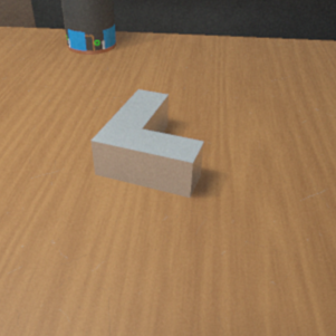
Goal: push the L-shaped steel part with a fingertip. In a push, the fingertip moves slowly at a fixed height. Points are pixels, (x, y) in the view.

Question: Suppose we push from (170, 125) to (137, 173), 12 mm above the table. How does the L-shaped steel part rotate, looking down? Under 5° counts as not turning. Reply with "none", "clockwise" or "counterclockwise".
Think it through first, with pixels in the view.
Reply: In the view, it goes mostly down.
The center of mass is at (144, 142).
The push's line passes right of the center of mass.
Pushing down, right of the center of mass, turns it clockwise.
Answer: clockwise
